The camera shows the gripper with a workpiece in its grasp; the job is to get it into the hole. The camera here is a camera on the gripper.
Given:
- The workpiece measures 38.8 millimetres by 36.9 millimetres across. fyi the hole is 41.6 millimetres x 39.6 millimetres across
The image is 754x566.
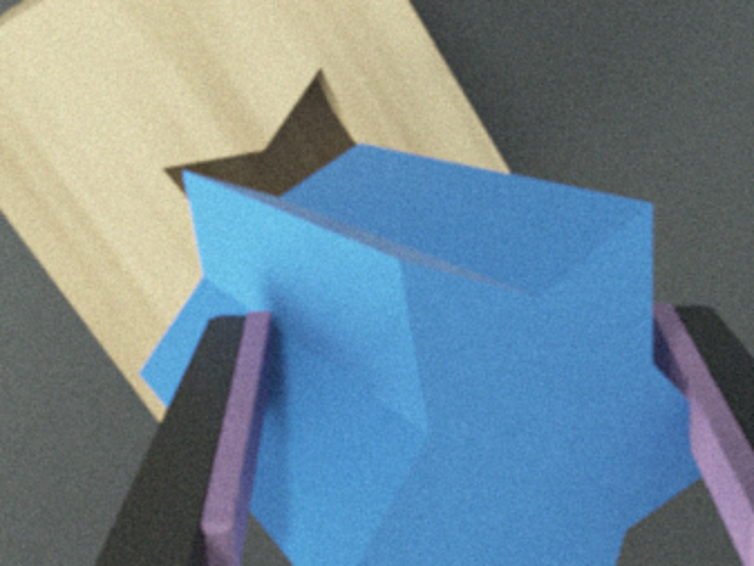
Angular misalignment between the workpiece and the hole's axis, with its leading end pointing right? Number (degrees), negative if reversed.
-18

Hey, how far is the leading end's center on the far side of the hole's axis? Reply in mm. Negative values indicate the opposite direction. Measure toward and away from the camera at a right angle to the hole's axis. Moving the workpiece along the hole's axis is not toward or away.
+1.8

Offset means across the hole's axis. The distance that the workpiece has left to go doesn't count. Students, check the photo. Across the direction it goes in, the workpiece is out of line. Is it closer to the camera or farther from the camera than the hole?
Farther

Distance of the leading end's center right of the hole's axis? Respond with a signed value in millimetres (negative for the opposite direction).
-5.6

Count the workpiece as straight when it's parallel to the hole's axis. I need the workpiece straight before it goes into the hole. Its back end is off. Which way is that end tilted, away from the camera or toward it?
Toward the camera.
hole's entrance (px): (308, 218)
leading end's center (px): (286, 286)
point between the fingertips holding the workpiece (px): (458, 329)
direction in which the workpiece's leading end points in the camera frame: [-0.45, 0.02, 0.89]
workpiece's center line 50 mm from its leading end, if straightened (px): (362, 550)
